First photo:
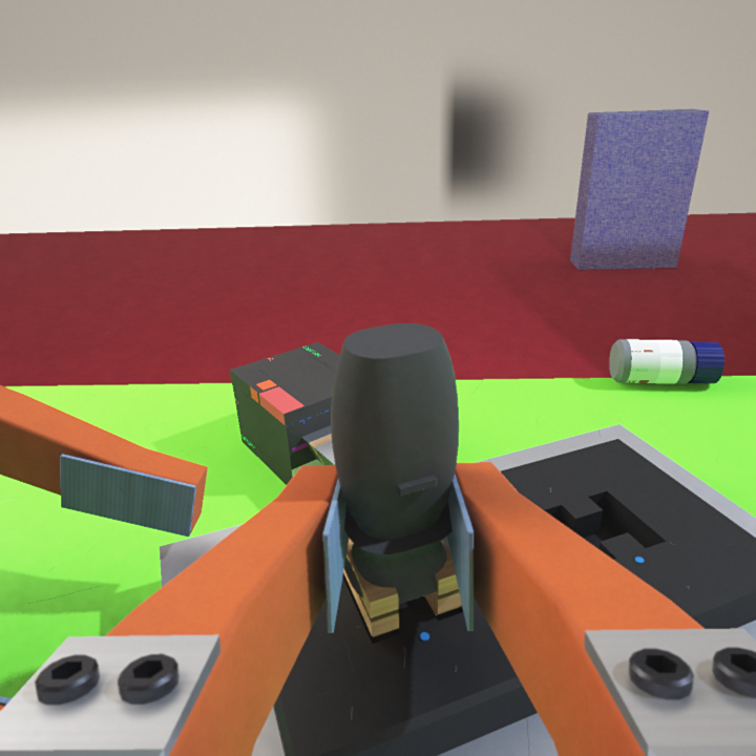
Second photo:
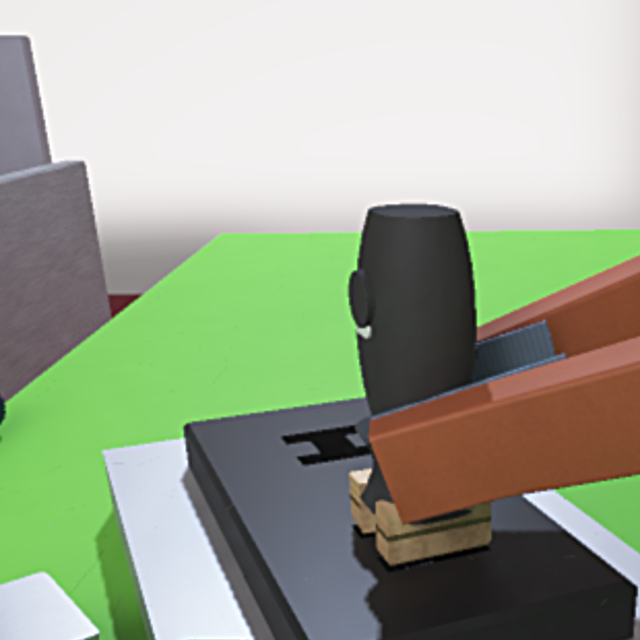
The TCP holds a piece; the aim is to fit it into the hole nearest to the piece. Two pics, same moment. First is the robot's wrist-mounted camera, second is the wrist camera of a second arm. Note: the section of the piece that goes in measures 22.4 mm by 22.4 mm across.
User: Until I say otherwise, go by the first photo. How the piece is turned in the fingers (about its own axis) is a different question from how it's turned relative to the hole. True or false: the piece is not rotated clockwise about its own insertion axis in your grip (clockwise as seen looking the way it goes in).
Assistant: True
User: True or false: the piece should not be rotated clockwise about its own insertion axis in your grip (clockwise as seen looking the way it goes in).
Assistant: False
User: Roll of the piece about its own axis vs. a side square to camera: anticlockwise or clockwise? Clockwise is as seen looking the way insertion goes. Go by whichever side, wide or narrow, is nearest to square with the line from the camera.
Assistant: Anticlockwise
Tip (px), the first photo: (399, 587)
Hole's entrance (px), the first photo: (400, 591)
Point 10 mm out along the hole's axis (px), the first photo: (399, 560)
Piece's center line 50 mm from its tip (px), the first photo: (395, 408)
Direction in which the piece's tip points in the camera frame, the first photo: [0.04, 0.88, 0.47]
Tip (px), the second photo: (419, 532)
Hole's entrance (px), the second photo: (419, 537)
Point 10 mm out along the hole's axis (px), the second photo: (418, 494)
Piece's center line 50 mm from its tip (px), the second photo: (414, 294)
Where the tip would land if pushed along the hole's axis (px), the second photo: (419, 537)
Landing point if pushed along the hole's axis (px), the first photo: (399, 591)
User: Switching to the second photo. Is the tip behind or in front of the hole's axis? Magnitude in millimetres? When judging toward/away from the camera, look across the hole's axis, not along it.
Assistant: In front, 0.1 mm
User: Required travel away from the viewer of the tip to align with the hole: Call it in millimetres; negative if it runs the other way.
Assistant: +0.1
